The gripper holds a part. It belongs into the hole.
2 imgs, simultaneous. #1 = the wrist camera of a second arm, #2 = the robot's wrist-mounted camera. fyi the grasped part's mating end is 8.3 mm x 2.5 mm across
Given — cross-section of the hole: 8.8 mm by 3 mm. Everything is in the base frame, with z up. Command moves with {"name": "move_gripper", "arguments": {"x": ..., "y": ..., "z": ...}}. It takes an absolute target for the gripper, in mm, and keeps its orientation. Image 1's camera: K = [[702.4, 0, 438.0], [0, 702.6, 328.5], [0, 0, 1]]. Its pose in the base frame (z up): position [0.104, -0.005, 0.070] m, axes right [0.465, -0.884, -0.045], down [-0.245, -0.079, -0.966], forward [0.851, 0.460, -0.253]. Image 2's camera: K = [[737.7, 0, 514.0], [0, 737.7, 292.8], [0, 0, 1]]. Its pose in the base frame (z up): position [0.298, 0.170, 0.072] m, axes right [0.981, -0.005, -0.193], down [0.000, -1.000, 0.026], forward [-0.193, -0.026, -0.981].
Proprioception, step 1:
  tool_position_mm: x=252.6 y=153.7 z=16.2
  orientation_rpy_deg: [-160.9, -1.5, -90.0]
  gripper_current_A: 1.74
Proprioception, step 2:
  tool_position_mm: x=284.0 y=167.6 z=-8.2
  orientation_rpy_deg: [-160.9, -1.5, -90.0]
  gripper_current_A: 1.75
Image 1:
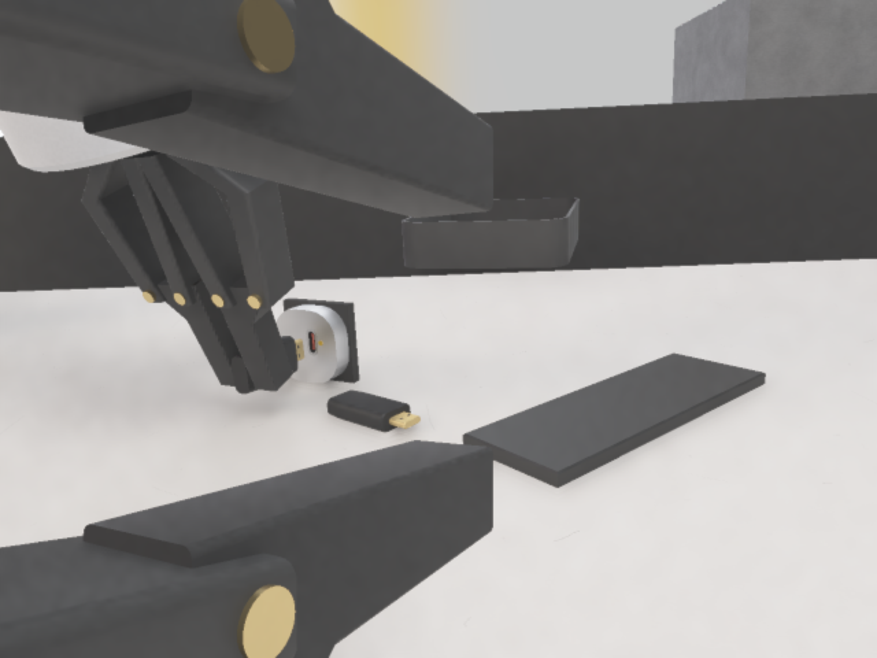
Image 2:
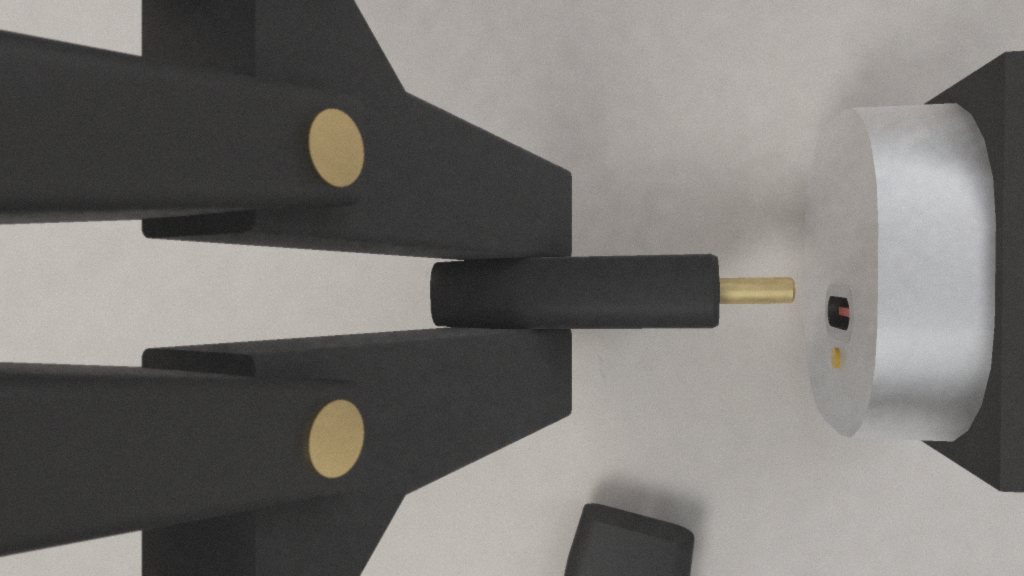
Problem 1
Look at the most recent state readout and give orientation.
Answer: [-160.9, -1.5, -90.0]

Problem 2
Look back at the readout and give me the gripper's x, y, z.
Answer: x=284.0 y=167.6 z=-8.2

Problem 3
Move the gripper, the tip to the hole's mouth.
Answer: {"name": "move_gripper", "arguments": {"x": 288.2, "y": 165.5, "z": -6.5}}

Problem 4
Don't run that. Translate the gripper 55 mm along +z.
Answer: {"name": "move_gripper", "arguments": {"x": 284.0, "y": 167.6, "z": 46.8}}
